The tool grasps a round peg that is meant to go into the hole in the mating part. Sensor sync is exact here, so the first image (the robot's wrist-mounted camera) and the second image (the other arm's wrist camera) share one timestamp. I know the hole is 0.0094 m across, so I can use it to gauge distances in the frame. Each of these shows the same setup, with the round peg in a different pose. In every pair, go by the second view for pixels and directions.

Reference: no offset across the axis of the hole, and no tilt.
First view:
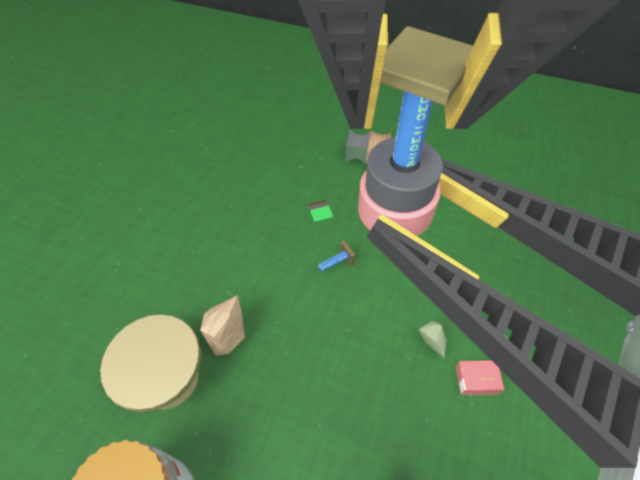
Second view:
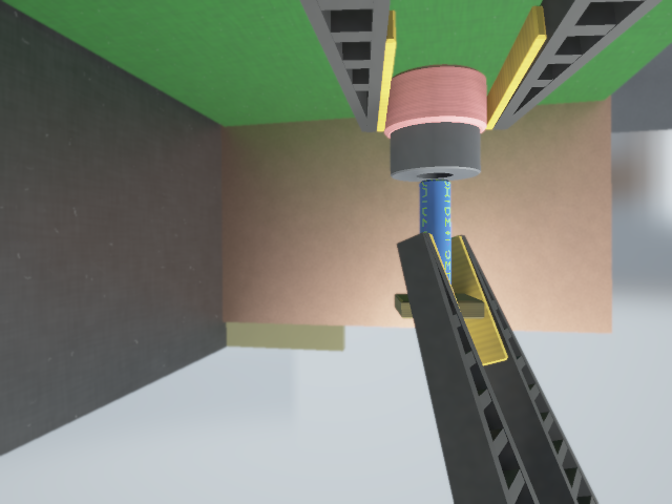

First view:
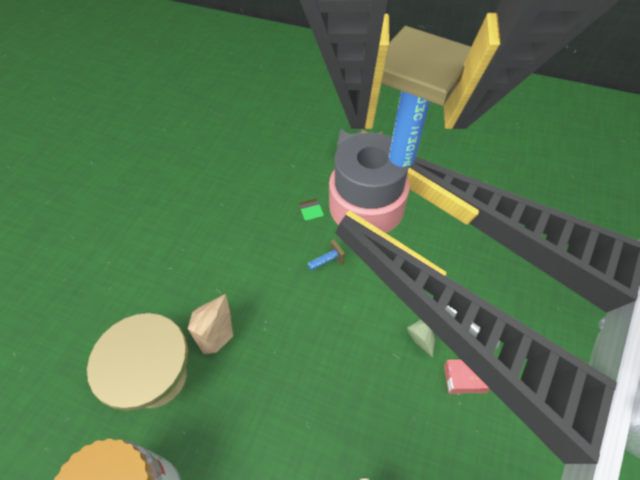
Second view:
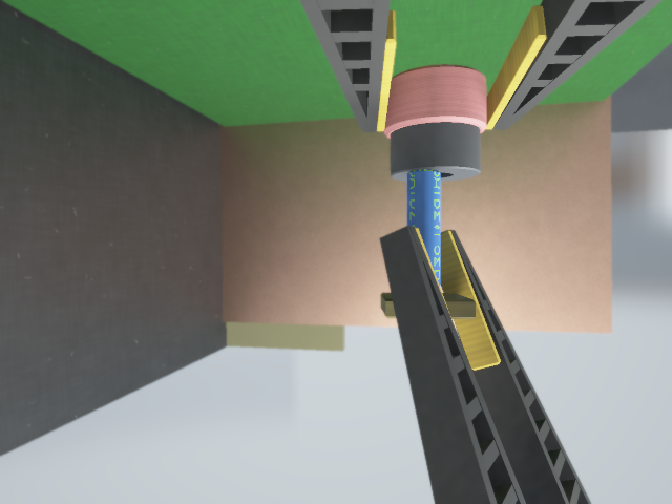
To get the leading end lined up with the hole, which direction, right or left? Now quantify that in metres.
0.0027 m right
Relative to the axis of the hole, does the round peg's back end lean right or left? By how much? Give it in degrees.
0 degrees
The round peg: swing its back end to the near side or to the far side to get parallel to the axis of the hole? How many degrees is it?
1 degree to the far side
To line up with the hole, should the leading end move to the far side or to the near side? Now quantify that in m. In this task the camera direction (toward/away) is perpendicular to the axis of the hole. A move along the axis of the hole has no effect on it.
0.0084 m to the far side
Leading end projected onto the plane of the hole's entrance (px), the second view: [423, 170]
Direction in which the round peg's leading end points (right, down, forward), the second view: [0.00, -1.00, 0.02]

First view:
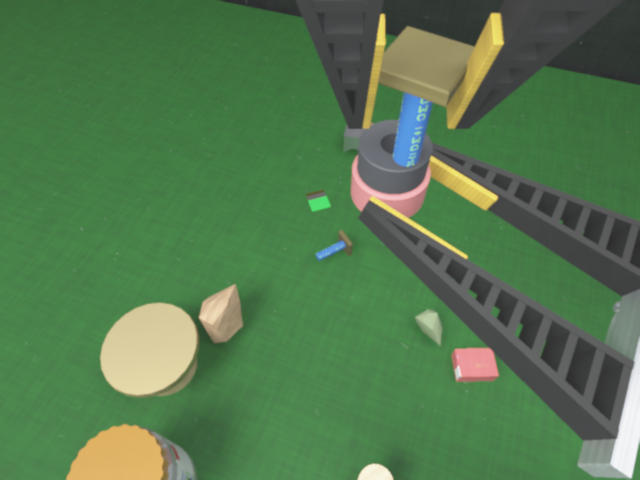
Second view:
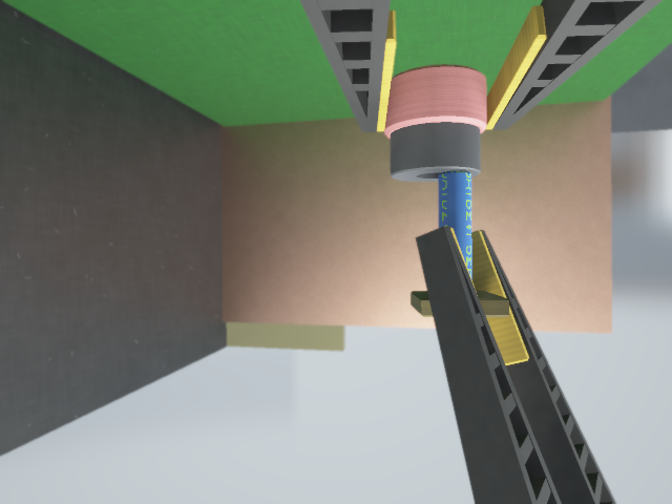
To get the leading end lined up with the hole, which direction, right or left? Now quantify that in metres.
0.0049 m left
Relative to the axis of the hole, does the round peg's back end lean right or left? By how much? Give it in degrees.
0 degrees
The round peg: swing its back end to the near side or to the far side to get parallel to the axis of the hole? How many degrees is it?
0 degrees
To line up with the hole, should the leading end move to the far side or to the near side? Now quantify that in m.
0.0044 m to the far side
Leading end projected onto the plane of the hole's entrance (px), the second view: [454, 172]
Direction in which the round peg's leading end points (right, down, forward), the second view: [-0.01, -1.00, 0.00]

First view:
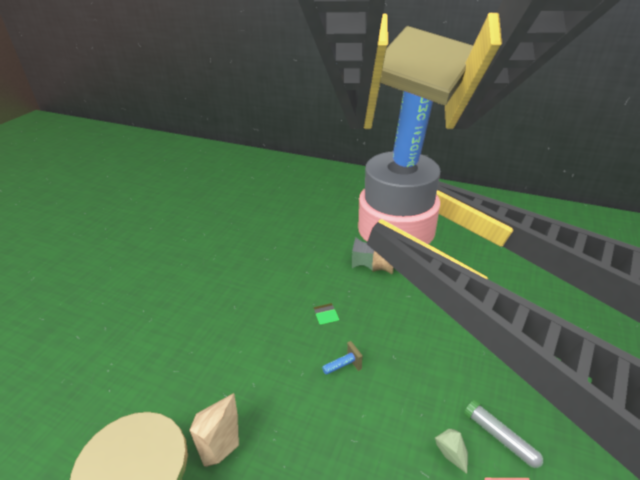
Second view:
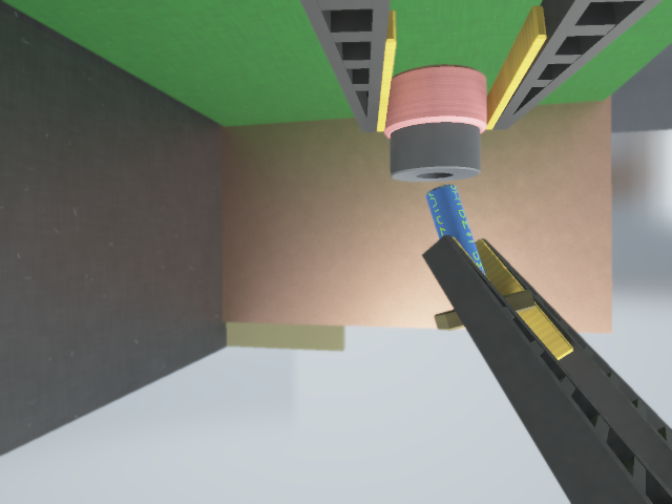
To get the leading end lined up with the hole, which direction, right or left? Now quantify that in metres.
0.0013 m left
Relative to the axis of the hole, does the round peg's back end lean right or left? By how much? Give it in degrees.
17 degrees right
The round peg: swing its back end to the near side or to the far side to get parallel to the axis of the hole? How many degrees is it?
8 degrees to the far side
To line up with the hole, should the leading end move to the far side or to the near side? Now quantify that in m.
0.0009 m to the far side
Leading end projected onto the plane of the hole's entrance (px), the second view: [439, 175]
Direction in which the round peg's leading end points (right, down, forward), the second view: [-0.26, -0.95, 0.19]

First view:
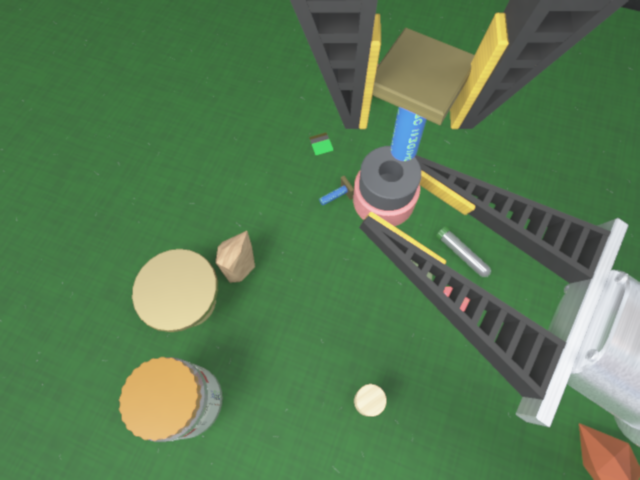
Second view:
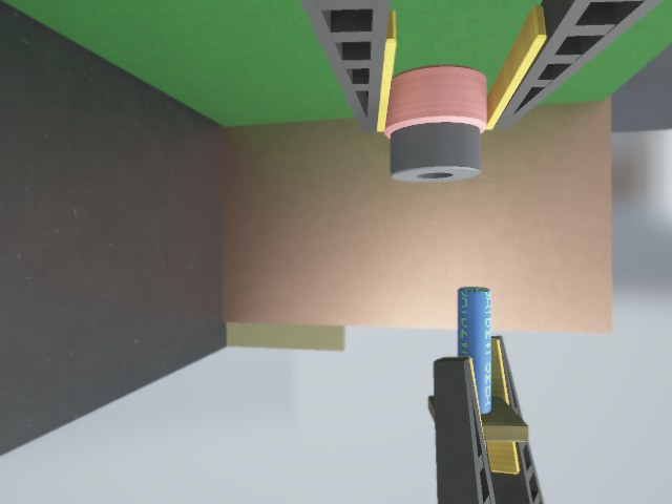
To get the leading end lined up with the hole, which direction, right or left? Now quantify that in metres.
0.0094 m left
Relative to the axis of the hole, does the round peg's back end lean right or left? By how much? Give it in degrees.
0 degrees
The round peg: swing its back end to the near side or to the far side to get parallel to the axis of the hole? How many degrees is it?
1 degree to the near side
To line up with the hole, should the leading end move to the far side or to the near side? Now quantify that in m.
0.0027 m to the far side
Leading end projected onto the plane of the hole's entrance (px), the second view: [473, 172]
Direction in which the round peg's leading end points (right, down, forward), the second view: [-0.01, -1.00, -0.02]
